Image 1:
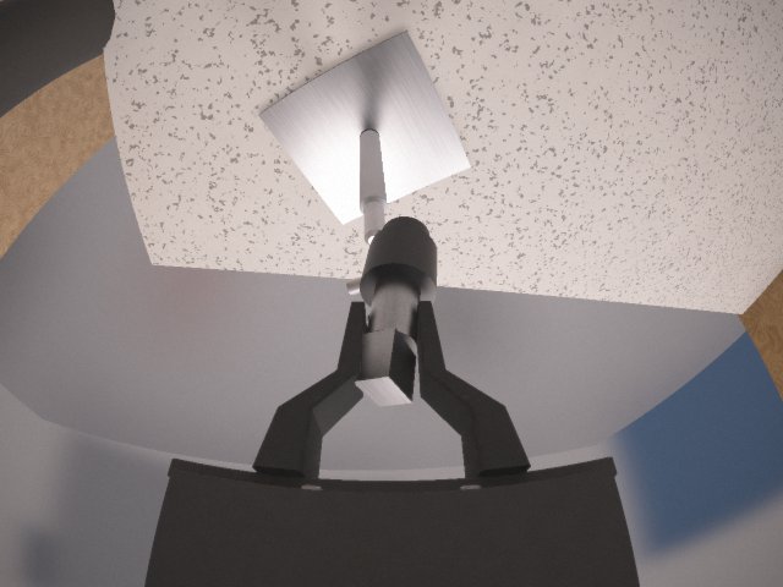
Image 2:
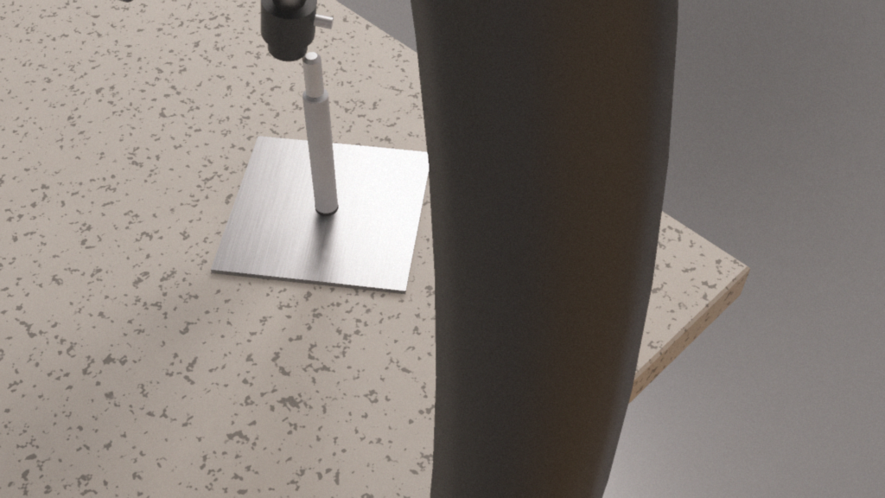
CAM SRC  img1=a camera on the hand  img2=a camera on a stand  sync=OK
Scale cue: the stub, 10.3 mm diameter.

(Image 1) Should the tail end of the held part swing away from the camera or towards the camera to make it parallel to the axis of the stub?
away
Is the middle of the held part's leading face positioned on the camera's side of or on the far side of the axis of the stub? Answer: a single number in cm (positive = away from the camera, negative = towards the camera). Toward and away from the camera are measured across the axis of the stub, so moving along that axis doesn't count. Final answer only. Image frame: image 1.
-0.3
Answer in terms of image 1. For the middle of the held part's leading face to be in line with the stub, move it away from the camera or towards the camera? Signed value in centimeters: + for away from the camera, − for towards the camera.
0.3
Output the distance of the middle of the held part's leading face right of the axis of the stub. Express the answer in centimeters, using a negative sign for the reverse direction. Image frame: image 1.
1.4
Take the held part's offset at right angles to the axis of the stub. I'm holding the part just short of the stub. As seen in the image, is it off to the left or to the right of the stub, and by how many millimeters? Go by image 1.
To the right, 14 mm
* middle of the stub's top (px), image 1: [375, 240]
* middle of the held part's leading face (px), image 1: [405, 236]
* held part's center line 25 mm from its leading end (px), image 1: [400, 274]
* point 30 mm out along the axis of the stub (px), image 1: [378, 289]
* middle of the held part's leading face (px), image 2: [287, 47]
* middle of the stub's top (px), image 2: [311, 55]
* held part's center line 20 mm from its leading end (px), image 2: [288, 20]
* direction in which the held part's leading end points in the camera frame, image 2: [-0.14, 0.54, 0.83]
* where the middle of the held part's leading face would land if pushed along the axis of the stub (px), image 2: [287, 50]
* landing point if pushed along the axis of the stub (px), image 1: [405, 233]
